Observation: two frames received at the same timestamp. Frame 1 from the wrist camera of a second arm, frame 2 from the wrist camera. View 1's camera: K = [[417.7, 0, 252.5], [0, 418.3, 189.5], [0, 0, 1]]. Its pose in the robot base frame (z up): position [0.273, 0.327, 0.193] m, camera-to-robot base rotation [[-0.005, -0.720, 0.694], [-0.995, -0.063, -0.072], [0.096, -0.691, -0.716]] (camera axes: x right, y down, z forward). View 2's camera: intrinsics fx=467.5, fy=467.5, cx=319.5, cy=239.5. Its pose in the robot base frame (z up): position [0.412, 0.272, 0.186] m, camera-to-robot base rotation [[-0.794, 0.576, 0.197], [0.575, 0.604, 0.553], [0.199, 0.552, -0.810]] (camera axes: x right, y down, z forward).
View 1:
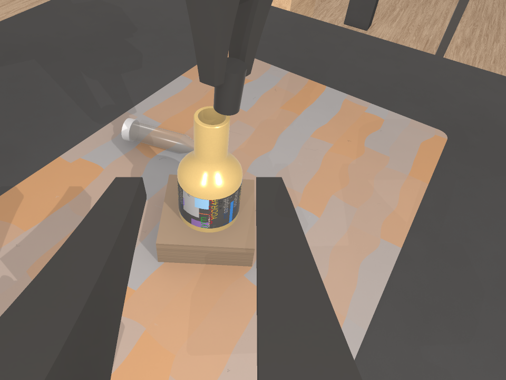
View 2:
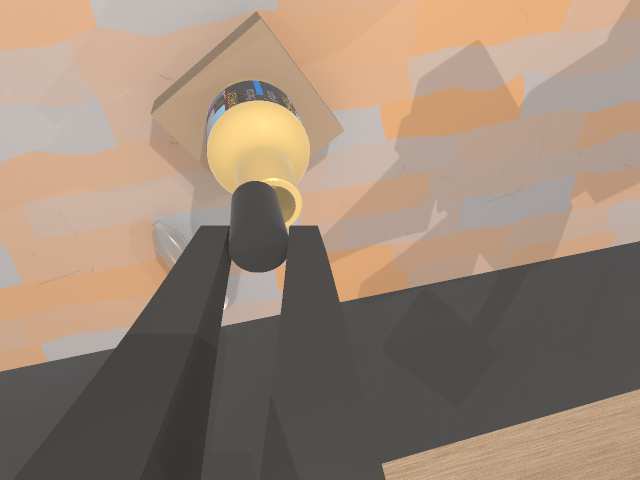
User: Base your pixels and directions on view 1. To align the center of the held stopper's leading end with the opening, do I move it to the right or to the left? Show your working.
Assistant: Tip at (226, 107), opening at (212, 116)
Gap along the axis ≈ 5.1 mm
Pushed straight in, it lands at (226, 116)
Its miss has a component of 14.1 px to the right
Scale that way ≈ 2.0 px/mm
Offset = 14.1 / 2.0 = 7.0 mm
Final answer: Left
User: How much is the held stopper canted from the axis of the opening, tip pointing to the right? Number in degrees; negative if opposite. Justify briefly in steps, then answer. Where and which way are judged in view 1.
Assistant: Tip at (226, 107)
20 mm back along its center line: (230, 71)
If it were straight, that would be at (228, 71)
The difference has a component of 1.9 px to the right
At about 2.17 px/mm, that's 1.9 / 2.17 = 0.9 mm
Its rear end leans asin(0.9 / 20) = 3° that way, so its tip points to the left
Final answer: -3
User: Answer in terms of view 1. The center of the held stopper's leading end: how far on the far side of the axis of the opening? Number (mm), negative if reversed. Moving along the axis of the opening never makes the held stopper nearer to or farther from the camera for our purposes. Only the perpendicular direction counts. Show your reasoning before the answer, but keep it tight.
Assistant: View 1: tip at (226, 107), opening at (212, 116)
View 2: tip at (255, 202), opening at (272, 207)
Let g be the gap along the axis, d the offset away from view 1's camera, and s the offset to the right in view 1
s ≈ 7.0 mm
In view 1 it looks 4.6 mm out along the axis: 0.81 g + 0.59 d - 0.01 s = 4.6
In view 2 it looks -4.3 mm across the axis (right is positive): -0.87 d - 0.49 s = -4.3
Solving: g = 5.0 mm, d = 1.0 mm
Final answer: 1.0
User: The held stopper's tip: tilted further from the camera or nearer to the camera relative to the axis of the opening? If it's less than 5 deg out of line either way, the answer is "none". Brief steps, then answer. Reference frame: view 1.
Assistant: If it were straight, the held stopper would be seen about 55° from end-on
It's seen about 56° from end-on
Its rear end leans 56 - 55 = 1° further from the camera, so its tip points nearer to the camera
Final answer: none
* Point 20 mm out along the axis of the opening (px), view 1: (213, 81)
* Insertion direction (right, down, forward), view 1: [-0.10, 0.69, 0.72]
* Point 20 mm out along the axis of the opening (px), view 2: (281, 245)
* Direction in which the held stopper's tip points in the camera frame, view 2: [-0.16, -0.53, 0.83]
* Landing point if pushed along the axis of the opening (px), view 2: (253, 193)
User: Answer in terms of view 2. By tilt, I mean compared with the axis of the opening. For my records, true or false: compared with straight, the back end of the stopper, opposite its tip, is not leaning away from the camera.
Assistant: True
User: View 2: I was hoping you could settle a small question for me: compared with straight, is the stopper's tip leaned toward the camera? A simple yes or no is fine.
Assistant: No
